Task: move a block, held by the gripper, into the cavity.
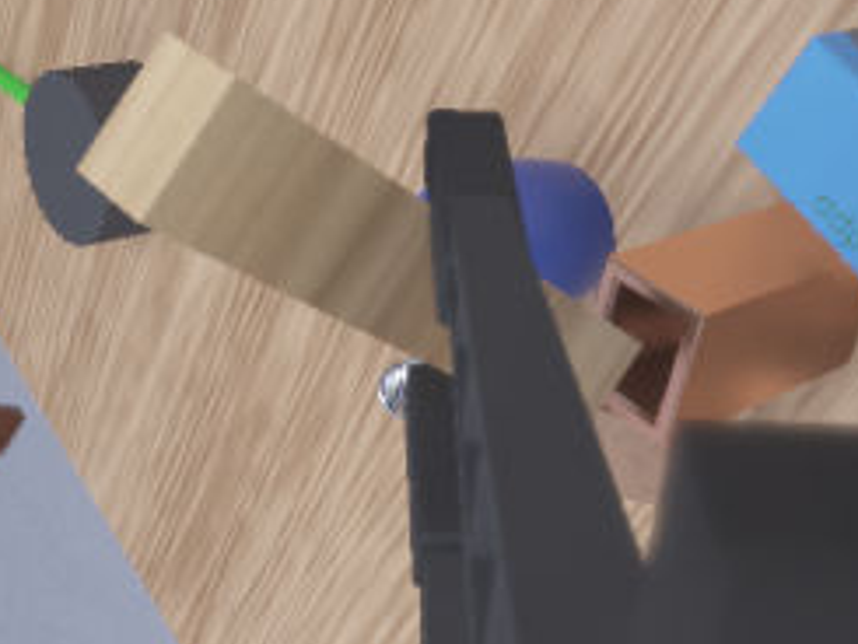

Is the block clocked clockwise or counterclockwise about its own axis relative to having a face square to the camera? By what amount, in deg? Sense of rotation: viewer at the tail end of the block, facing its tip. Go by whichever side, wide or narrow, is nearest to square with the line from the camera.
clockwise, 4°

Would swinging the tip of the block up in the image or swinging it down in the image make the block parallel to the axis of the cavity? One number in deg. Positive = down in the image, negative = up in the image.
-23

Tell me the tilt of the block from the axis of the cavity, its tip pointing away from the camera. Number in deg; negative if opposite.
26

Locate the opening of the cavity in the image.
(634, 352)

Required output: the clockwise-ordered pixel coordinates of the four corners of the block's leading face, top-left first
(584, 306), (643, 345), (581, 438), (524, 396)

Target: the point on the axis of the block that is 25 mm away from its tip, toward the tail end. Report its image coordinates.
(488, 317)

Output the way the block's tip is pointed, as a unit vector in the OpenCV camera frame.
[0.54, 0.33, 0.78]

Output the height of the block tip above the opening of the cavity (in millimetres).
10 mm

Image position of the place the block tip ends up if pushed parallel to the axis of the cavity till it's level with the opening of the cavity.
(633, 351)

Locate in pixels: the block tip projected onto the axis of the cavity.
(583, 371)
